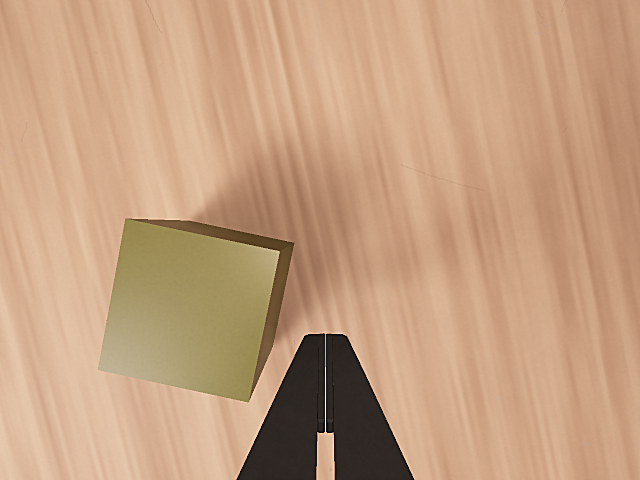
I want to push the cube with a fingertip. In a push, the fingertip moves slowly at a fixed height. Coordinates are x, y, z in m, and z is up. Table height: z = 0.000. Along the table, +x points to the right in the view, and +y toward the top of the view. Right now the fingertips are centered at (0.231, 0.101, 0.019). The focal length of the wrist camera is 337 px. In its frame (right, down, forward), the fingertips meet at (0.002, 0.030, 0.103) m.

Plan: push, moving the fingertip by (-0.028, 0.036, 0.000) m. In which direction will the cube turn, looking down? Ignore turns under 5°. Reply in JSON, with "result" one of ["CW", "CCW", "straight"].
{"result": "CCW"}

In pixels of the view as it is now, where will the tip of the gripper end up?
(231, 221)

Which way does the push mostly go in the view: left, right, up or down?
up

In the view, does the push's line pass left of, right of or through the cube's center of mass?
Right of it
